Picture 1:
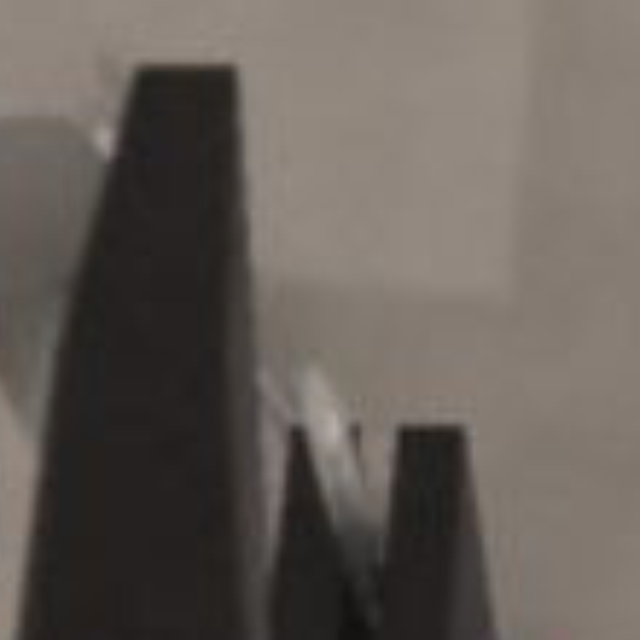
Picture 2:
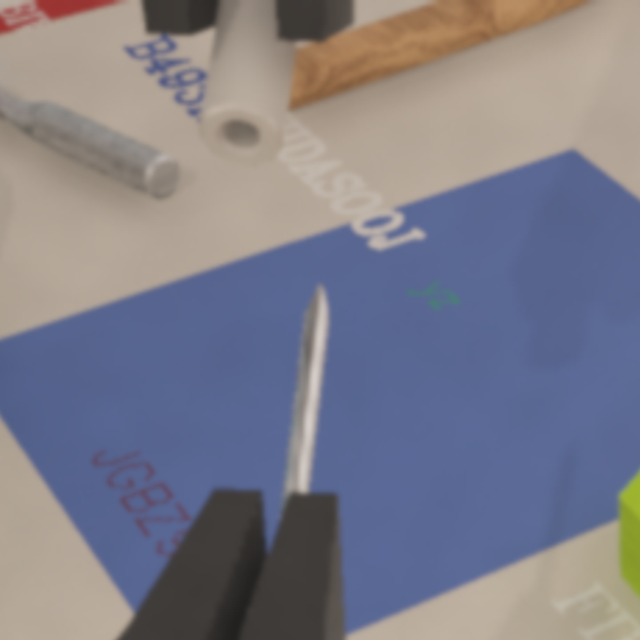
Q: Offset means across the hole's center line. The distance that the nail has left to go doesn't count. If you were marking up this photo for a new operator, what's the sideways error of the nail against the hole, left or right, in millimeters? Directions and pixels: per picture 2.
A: Right, 9 mm

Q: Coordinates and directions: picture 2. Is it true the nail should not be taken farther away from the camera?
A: Yes

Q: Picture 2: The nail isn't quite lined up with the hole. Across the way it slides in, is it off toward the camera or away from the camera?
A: away

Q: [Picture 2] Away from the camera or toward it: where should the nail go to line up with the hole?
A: Toward it
